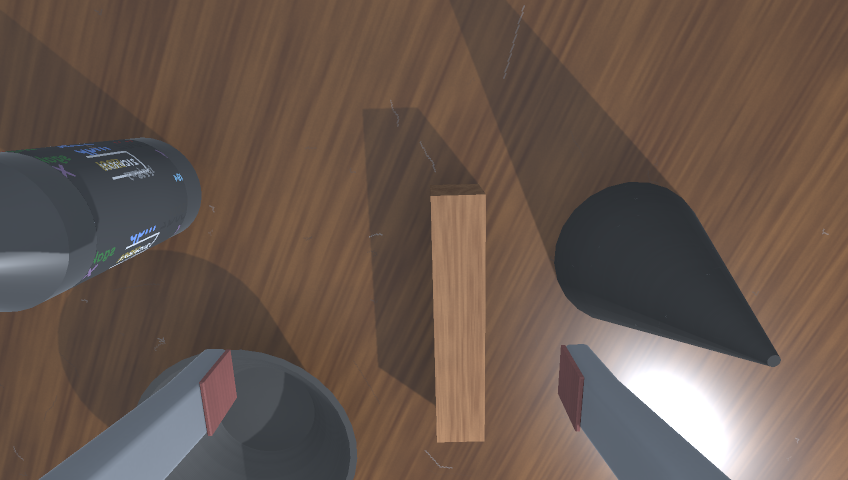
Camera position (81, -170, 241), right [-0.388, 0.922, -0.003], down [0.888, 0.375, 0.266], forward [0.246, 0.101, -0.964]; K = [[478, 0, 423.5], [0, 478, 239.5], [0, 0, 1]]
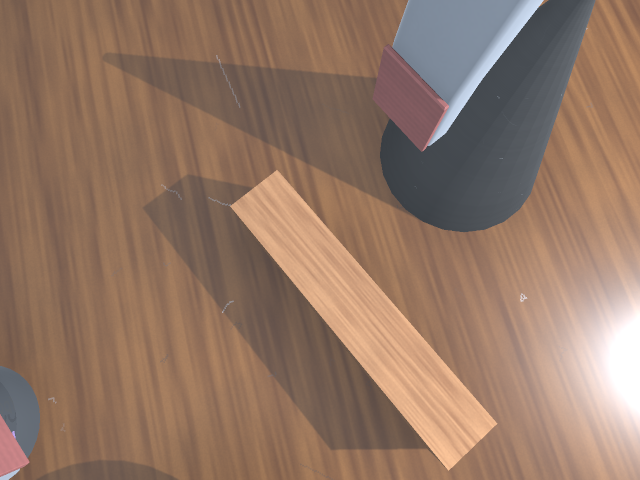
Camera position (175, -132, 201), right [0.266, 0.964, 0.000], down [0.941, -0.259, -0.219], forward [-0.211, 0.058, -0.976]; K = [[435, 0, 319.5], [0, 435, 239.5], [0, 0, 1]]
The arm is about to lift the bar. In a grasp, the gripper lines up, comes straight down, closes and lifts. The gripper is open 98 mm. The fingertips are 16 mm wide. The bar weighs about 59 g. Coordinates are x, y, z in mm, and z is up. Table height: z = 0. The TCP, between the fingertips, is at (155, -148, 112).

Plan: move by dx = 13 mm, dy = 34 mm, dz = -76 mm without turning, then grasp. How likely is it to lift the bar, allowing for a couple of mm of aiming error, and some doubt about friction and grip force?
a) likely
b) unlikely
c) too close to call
b

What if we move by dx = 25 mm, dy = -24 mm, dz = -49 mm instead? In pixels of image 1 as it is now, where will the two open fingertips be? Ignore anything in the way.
(205, 340) and (445, 337)

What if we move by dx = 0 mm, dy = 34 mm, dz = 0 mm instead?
(339, 411) and (657, 407)

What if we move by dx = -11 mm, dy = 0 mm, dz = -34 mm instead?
(279, 300) and (548, 296)

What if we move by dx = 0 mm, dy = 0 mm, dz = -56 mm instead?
(286, 301) and (522, 298)
